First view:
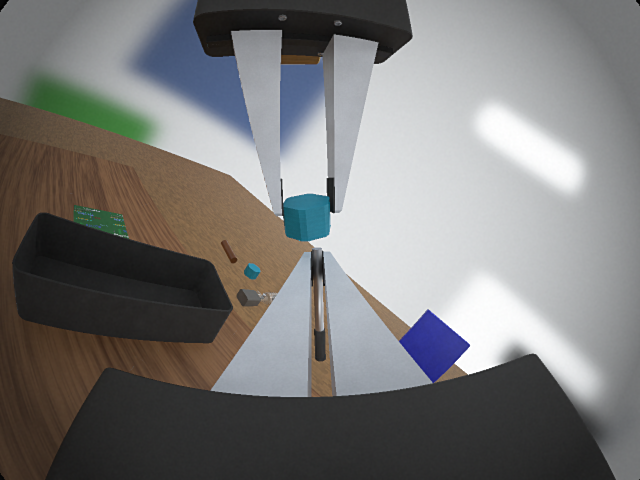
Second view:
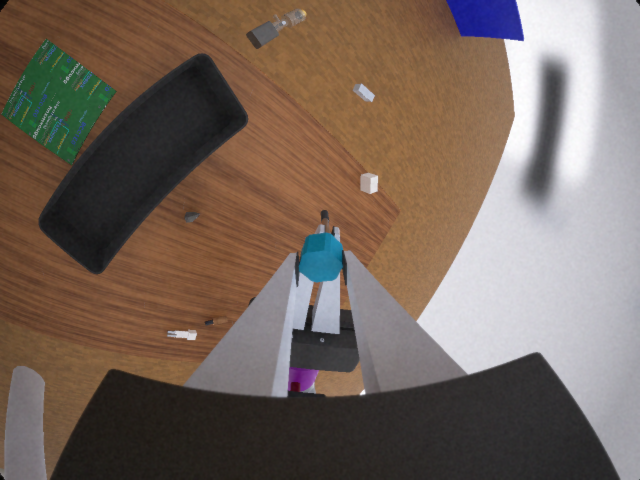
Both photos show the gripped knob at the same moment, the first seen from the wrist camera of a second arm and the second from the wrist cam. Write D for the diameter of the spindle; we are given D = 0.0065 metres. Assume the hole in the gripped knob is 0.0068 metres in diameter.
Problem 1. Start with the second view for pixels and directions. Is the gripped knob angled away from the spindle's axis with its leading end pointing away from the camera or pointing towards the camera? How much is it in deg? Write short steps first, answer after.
Leading end at (322, 248)
20 mm back along its center line: (320, 266)
If it were straight, that would be at (322, 260)
The difference has a component of 6.5 px away from the camera
At about 1.3 px/mm, that's 6.5 / 1.3 = 5.0 mm
Its rear end leans asin(5.0 / 20) = 14° that way, so its leading end points towards the camera
Final answer: 14 degrees towards

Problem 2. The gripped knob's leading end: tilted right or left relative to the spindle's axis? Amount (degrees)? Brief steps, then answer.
Leading end at (322, 248)
20 mm back along its center line: (320, 266)
If it were straight, that would be at (322, 260)
The difference has a component of 3.2 px left
At about 1.46 px/mm, that's 3.2 / 1.46 = 2.2 mm
Its rear end leans asin(2.2 / 20) = 6° that way, so its leading end points right
Final answer: 6 degrees right

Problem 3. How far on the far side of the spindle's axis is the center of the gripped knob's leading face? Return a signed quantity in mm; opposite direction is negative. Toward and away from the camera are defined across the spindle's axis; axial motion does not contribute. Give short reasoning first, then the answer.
The second view: leading end at (322, 248), spindle at (327, 244)
The first view: leading end at (308, 230), spindle at (317, 248)
Let g be the gap along the axis, d the offset away from the second view's camera, and s the offset to the right in the second view
s ≈ -4.8 mm
In the second view it looks 2.3 mm out along the axis: 0.39 g + 0.92 d + 0.03 s = 2.3
In the first view it looks 11.9 mm out along the axis: 0.97 g - 0.24 d + 0.06 s = 11.9
Solving: g = 12.0 mm, d = -2.4 mm
Final answer: -2.4

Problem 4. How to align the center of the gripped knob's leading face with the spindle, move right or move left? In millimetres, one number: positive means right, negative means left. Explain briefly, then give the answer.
Leading end at (322, 248), spindle at (327, 244)
Gap along the axis ≈ 12.0 mm
Pushed straight on, it lands at (321, 242)
Its miss has a component of 6.0 px left
Scale that way ≈ 1.25 px/mm
Offset = 6.0 / 1.25 = 4.8 mm
Final answer: 4.8

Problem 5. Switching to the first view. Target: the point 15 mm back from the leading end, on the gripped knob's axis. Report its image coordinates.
(306, 209)

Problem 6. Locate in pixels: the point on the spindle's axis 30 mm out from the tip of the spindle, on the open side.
(315, 203)

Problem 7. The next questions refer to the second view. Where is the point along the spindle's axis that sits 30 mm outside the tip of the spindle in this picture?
(329, 261)

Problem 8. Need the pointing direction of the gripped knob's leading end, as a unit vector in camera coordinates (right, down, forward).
[0.06, -0.61, 0.79]

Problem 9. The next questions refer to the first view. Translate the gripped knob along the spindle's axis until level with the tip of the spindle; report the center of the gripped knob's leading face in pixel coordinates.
(309, 248)
